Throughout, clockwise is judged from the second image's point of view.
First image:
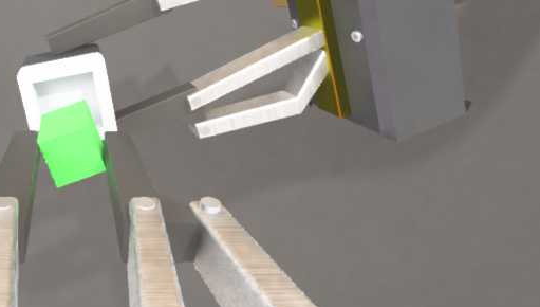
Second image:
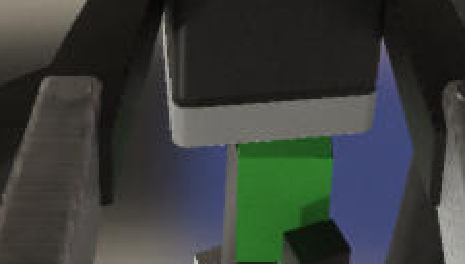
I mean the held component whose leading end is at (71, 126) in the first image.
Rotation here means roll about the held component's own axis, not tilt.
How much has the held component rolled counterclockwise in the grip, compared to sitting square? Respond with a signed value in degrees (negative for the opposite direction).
-22
